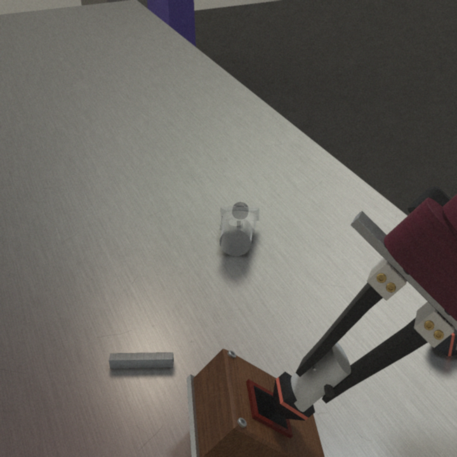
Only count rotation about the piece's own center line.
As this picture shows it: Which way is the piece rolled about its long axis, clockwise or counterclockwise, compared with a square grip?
counterclockwise
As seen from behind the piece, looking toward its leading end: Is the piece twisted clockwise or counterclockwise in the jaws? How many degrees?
26° counterclockwise
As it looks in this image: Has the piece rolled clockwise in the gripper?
no
